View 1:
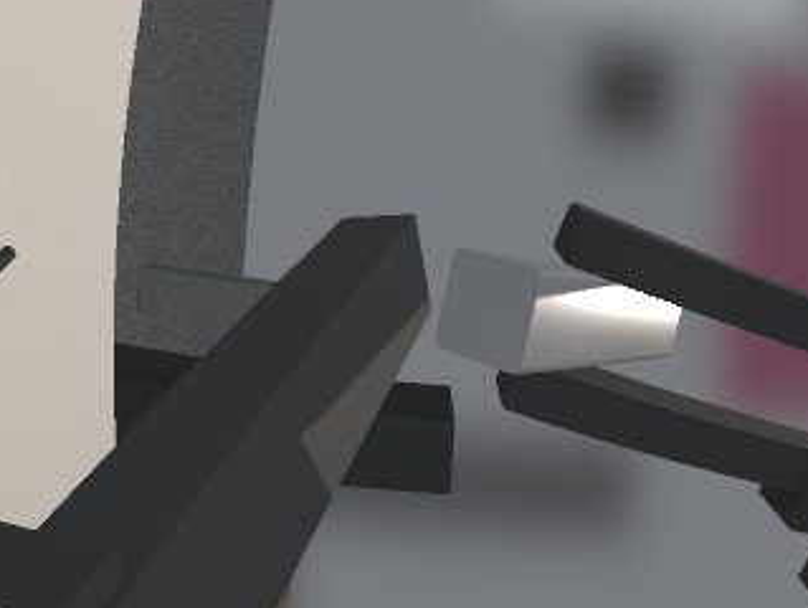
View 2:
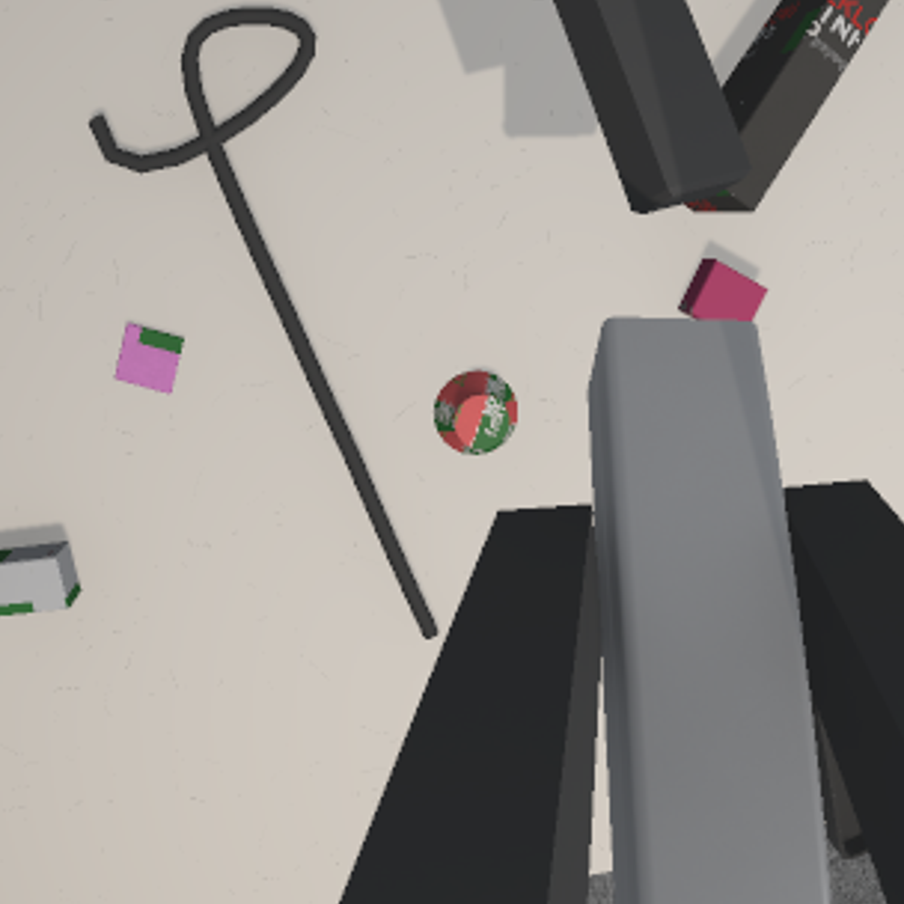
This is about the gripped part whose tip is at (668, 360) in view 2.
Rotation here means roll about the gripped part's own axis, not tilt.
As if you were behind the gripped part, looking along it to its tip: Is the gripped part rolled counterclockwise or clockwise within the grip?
clockwise

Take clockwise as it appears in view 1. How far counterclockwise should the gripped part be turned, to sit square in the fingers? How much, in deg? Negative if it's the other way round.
-11.4

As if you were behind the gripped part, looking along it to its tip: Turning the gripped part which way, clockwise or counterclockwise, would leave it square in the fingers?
counterclockwise

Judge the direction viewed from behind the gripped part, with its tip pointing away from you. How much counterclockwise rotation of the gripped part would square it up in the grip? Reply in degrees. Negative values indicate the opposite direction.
11.4
